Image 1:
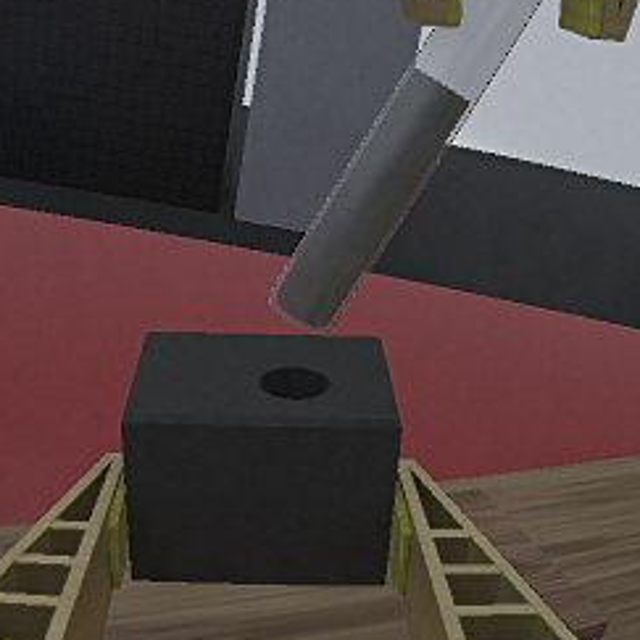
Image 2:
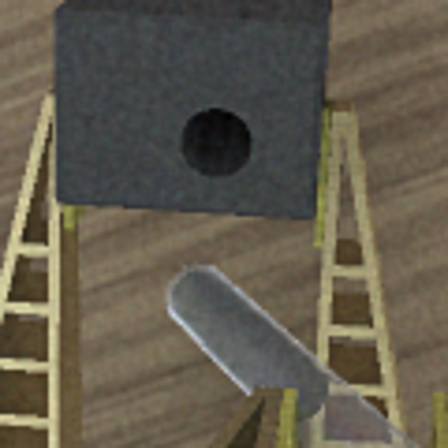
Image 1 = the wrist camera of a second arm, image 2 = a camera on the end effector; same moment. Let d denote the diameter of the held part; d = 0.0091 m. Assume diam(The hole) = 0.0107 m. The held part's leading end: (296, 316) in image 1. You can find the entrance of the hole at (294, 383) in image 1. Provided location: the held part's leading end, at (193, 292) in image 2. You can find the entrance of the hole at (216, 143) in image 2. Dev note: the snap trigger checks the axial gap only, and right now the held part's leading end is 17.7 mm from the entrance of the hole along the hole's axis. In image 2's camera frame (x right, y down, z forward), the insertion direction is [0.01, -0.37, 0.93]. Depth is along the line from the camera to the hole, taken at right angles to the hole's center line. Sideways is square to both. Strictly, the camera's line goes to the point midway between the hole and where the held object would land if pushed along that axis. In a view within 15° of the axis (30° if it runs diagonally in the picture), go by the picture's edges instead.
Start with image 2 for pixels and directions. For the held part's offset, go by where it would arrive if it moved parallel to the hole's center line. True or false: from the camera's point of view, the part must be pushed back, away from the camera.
False
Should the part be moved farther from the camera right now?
No
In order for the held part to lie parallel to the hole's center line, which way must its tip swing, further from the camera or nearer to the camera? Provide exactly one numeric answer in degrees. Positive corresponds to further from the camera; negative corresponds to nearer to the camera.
-11
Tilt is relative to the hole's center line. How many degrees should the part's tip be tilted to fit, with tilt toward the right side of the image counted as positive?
27°
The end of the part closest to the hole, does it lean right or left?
It leans left.
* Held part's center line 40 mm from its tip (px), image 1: (468, 44)
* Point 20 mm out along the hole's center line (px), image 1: (299, 256)
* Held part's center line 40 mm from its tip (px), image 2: (321, 413)
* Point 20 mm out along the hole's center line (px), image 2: (198, 187)
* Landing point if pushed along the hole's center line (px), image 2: (208, 245)
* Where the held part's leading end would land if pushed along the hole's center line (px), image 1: (292, 437)
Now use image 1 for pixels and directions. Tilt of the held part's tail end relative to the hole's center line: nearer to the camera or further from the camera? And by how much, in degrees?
Further, 3°
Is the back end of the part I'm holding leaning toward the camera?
No.
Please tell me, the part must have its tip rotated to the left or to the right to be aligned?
To the right.
